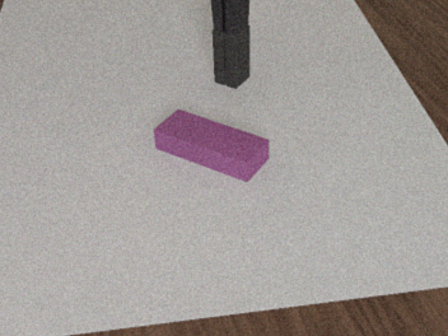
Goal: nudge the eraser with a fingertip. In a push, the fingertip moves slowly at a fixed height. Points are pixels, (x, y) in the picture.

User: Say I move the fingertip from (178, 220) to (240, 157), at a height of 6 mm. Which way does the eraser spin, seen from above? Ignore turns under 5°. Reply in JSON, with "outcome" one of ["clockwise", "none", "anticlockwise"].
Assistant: {"outcome": "anticlockwise"}
